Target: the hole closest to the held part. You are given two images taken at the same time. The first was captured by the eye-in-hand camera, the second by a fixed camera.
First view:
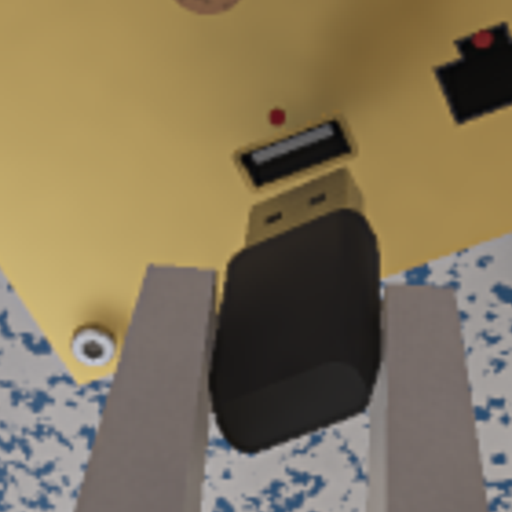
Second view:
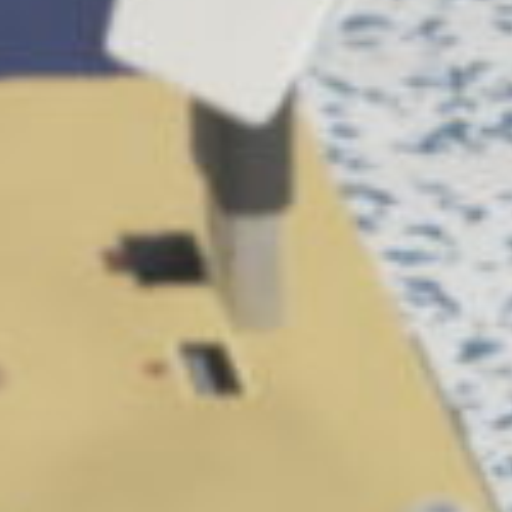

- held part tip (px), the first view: [306, 201]
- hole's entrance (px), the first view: [295, 153]
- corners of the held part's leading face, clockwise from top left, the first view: [249, 206], [346, 164], [364, 197], [267, 238]
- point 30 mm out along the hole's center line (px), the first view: [291, 307]
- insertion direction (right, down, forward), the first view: [-0.04, -0.52, 0.85]
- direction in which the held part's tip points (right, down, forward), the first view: [-0.01, -0.47, 0.88]
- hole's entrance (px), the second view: [210, 368]
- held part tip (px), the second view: [245, 305]
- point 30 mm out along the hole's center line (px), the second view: [225, 63]
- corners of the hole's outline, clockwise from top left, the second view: [174, 341], [224, 340], [247, 396], [196, 398]
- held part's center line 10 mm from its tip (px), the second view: [243, 204]
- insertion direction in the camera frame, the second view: [-0.06, 0.84, 0.53]
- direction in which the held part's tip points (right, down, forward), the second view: [0.01, 0.84, 0.55]
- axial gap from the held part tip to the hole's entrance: 6.2 mm
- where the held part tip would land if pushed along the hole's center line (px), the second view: [242, 367]
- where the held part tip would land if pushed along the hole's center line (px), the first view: [306, 174]
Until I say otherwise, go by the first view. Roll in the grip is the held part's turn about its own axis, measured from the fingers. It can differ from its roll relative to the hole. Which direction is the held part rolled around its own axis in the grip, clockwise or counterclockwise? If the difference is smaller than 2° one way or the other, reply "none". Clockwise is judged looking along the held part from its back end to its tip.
counterclockwise
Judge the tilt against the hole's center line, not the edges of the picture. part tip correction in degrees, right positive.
-2
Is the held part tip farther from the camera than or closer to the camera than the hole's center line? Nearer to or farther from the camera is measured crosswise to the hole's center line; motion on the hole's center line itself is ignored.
farther
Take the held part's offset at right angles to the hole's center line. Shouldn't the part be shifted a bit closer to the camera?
Yes
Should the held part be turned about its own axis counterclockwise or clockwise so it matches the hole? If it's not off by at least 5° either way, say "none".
none
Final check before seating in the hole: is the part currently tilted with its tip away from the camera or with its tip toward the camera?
It is tilted with its tip 3° away from the camera.
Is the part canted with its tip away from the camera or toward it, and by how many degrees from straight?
Tip away from the camera, 3°
